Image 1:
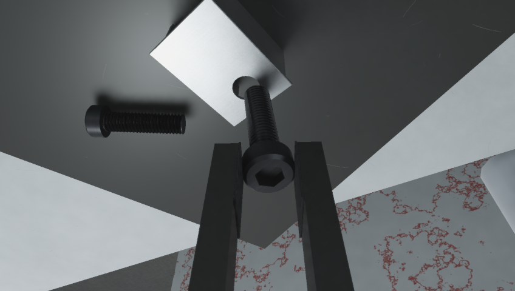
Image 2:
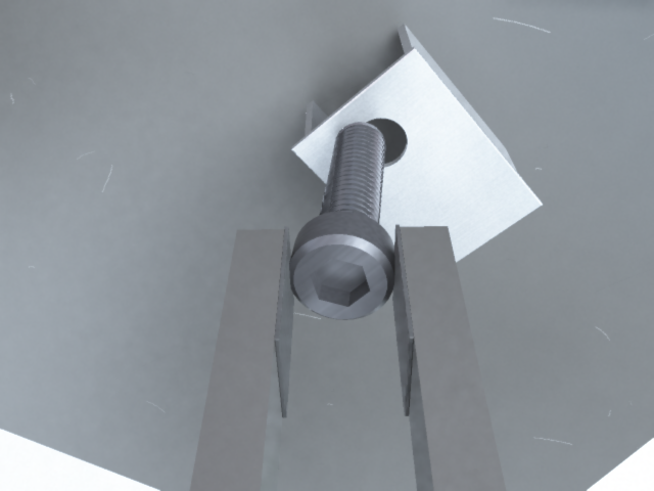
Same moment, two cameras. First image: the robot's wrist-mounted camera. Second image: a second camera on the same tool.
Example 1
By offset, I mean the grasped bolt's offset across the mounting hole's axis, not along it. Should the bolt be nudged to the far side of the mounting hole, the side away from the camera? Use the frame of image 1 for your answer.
No
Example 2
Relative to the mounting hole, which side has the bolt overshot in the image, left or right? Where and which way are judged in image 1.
Right
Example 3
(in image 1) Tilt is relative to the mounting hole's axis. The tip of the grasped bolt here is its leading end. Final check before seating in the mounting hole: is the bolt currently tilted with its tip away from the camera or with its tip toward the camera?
It is tilted with its tip 2° away from the camera.
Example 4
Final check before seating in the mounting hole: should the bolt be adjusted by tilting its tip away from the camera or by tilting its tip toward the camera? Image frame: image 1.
It should be adjusted by tilting its tip 2° toward the camera.
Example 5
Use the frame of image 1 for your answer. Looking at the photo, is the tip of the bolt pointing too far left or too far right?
It's pointing too far left.
